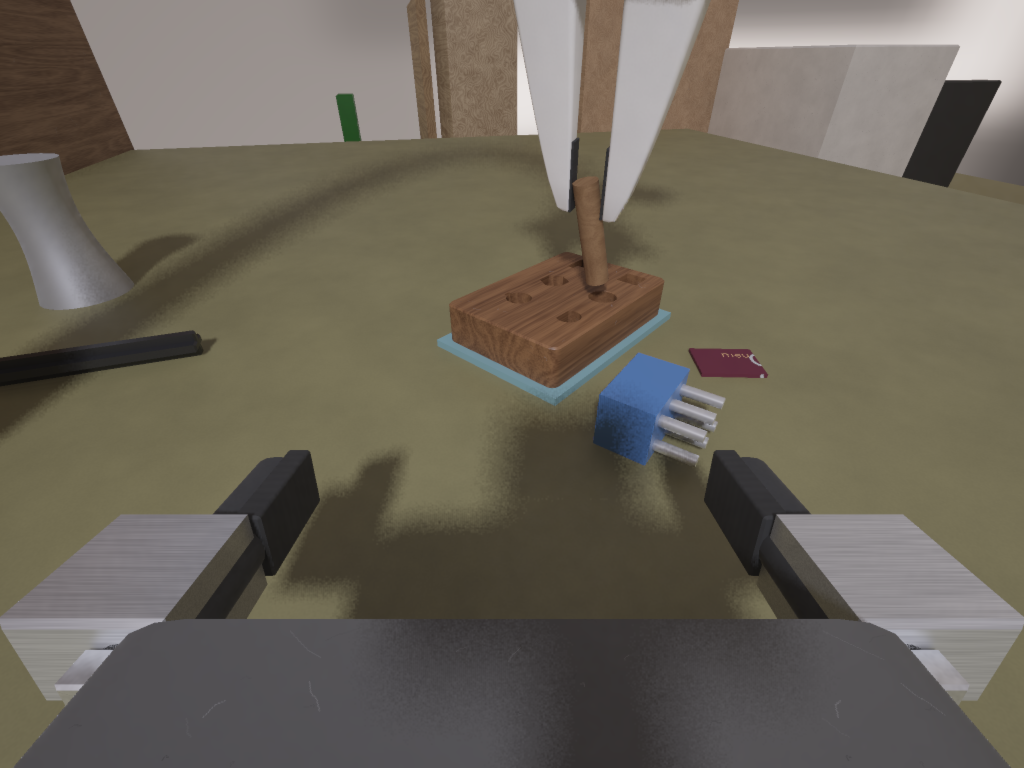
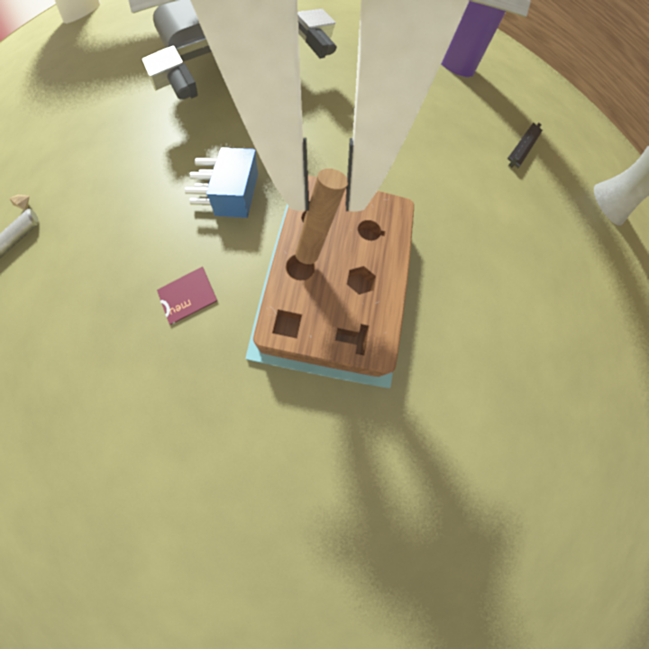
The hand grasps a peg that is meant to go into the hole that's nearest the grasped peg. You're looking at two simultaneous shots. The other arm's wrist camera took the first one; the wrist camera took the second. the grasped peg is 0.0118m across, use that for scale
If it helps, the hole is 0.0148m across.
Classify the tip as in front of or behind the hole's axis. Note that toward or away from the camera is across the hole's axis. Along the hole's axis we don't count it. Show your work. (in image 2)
Image 2: tip at (307, 254), hole at (300, 266)
Image 1: tip at (597, 280), hole at (602, 296)
Let g be the gap along the axis, d the offset away from image 2's camera, and s the offset to the right in image 2
s ≈ 2.8 mm
In image 2 it looks 6.4 mm out along the axis: 0.4 g + 0.92 d - 0.02 s = 6.4
In image 1 it looks 8.0 mm out along the axis: 0.91 g - 0.38 d + 0.15 s = 8.0
Solving: g = 9.5 mm, d = 2.9 mm
=> behind
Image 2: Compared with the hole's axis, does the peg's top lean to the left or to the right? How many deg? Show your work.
Tip at (307, 254)
30 mm back along its center line: (320, 213)
If it were straight, that would be at (310, 222)
The difference has a component of 10.0 px to the right
At about 2.42 px/mm, that's 10.0 / 2.42 = 4.1 mm
Its top leans asin(4.1 / 30) = 8° that way, so its tip points to the left
=> 8 deg right
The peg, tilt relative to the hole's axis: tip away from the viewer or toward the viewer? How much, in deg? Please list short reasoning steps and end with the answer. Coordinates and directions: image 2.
If it were straight, the peg would be seen about 26° from end-on
It's seen about 38° from end-on
Its top leans 38 - 26 = 12° away from the viewer, so its tip points toward the viewer
=> 12 deg toward
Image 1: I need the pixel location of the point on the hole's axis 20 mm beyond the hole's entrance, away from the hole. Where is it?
(606, 259)
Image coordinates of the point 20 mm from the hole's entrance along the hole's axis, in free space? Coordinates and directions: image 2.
(301, 249)
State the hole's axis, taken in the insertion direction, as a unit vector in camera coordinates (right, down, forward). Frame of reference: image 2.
[-0.09, 0.24, 0.97]
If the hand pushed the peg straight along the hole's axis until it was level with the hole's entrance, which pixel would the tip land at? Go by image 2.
(306, 262)
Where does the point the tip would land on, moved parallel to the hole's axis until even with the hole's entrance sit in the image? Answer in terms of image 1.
(595, 297)
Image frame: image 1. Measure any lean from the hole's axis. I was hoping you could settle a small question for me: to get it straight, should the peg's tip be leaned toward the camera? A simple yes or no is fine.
Yes
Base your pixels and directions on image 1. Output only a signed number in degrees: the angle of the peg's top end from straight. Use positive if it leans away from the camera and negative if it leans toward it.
-7
